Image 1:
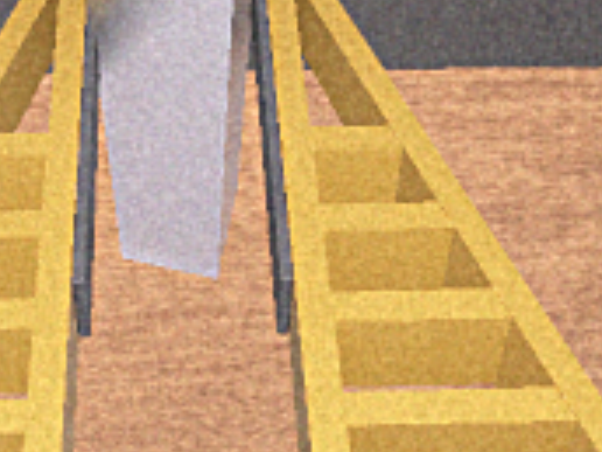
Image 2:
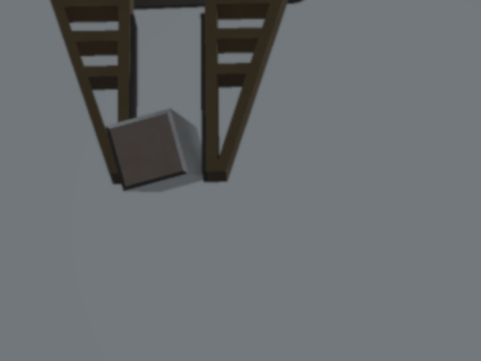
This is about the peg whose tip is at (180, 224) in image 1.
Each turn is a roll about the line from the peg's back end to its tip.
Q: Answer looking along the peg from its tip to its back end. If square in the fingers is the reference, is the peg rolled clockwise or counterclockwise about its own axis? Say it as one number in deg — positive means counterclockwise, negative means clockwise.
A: 14.1
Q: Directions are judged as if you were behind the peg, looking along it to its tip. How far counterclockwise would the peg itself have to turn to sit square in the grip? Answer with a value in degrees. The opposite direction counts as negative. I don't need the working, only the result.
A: 14.1
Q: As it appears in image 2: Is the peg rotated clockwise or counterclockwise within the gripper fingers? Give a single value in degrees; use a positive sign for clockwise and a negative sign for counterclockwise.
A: -14.1
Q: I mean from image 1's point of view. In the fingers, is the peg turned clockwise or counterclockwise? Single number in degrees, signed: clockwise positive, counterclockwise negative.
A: 14.1
